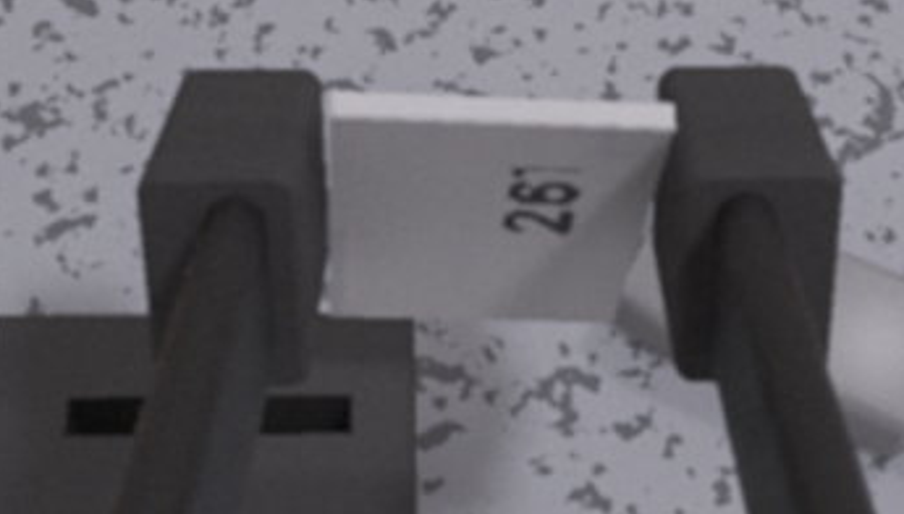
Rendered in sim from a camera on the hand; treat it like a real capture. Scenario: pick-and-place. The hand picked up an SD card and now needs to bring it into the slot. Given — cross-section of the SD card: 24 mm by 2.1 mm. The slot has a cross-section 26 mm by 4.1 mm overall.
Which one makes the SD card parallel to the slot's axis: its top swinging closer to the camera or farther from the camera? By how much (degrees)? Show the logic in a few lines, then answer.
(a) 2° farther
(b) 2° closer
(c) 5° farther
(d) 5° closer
Leading end at (471, 309)
30 mm back along its center line: (500, 124)
If it were straight, that would be at (490, 96)
The difference has a component of 27.2 px closer to the camera
At about 11.4 px/mm, that's 27.2 / 11.4 = 2.4 mm
Its top leans asin(2.4 / 30) = 5° that way, so its leading end points farther from the camera
So: c
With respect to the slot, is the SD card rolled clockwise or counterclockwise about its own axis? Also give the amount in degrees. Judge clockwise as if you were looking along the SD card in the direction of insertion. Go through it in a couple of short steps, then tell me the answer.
Across its leading end, its midline runs from (329, 305) to (611, 313)
Matched to the slot, that would run from (329, 308) to (610, 310)
So it's rolled about 1° clockwise
So: 1° clockwise
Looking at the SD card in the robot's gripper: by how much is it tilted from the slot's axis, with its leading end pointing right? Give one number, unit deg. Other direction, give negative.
-1
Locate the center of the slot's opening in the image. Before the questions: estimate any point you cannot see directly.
(209, 415)
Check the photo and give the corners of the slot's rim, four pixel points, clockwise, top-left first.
(67, 396), (352, 394), (352, 434), (63, 437)
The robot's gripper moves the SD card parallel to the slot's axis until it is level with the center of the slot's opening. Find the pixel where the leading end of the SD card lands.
(463, 399)
